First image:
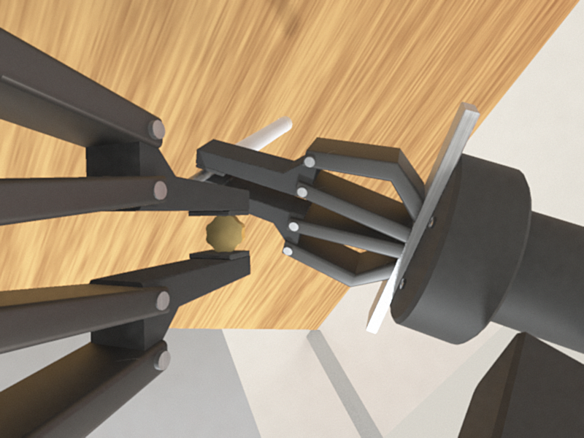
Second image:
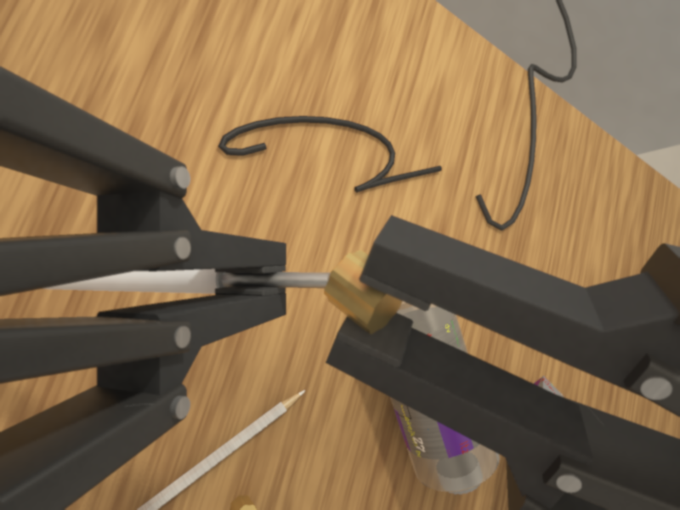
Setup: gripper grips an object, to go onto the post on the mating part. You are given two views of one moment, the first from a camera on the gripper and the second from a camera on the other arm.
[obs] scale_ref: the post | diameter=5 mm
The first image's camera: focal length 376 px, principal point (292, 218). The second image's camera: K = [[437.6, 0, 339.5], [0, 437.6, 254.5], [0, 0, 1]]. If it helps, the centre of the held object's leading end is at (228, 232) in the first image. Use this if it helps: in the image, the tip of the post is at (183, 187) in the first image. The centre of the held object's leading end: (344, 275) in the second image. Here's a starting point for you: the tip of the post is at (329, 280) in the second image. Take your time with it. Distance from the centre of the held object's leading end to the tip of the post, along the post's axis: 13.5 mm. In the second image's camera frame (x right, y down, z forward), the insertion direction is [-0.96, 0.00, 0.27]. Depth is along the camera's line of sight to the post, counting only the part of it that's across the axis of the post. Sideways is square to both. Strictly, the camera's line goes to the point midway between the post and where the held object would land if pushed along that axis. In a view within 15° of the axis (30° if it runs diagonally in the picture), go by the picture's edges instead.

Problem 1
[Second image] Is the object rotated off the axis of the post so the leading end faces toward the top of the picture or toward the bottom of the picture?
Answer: Up
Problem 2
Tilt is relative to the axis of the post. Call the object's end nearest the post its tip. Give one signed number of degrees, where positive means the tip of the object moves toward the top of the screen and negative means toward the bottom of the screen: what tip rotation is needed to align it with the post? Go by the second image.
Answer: -32
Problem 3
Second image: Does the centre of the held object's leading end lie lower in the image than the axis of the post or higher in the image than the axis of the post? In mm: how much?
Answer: 1.5 mm higher
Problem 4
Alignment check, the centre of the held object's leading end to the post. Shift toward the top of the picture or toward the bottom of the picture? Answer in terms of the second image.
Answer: Down
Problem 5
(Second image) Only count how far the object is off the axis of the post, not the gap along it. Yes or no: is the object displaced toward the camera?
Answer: Yes
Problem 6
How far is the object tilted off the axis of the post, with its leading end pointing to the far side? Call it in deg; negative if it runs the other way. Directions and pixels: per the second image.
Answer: 15
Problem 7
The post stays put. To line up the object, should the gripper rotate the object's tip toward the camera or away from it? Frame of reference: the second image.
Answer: Rotate the tip 15° toward the camera.
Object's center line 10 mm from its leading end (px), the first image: (225, 233)
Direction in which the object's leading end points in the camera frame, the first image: [-0.04, -0.02, 1.00]
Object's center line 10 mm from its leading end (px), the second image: (376, 299)
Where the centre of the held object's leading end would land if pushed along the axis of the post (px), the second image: (291, 274)
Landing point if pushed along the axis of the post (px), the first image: (243, 217)
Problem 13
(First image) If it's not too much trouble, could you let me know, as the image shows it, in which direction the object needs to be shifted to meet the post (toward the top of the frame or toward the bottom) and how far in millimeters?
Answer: Toward the top of the frame, 26.7 mm
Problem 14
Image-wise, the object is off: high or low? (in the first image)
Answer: Low
